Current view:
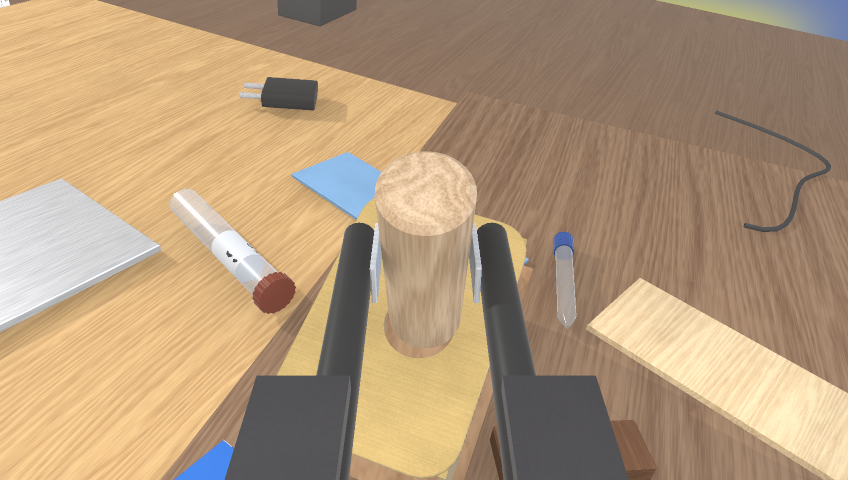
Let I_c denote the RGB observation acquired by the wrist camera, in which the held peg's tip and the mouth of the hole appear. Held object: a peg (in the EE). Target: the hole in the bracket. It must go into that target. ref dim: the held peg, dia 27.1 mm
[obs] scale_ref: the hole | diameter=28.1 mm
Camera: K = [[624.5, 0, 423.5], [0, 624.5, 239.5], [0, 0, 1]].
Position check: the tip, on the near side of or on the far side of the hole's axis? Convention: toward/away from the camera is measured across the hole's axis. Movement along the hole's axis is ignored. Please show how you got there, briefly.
Tip at (425, 316), hole at (419, 324)
Gap along the axis ≈ 8.5 mm
Pushed straight in, it lands at (425, 325)
Its miss has a component of 1.8 px to the near side
Scale that way ≈ 2.35 px/mm
Offset = 1.8 / 2.35 = 0.8 mm
So: Near side

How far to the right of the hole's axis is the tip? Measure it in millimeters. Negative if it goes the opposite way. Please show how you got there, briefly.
Tip at (425, 316), hole at (419, 324)
Gap along the axis ≈ 8.5 mm
Pushed straight in, it lands at (425, 325)
Its miss has a component of 6.4 px right
Scale that way ≈ 2.56 px/mm
Offset = 6.4 / 2.56 = 2.5 mm
So: +2.5

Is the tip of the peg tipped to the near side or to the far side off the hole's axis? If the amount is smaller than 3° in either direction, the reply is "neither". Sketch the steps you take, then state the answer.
If it were straight, the peg would be seen about 25° from end-on
It's seen about 23° from end-on
Its rear end leans 25 - 23 = 2° to the near side, so its tip points to the far side
So: neither
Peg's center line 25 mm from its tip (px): (425, 287)
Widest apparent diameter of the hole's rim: 72 px
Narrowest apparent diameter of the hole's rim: 65 px
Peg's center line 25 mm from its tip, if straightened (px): (422, 285)
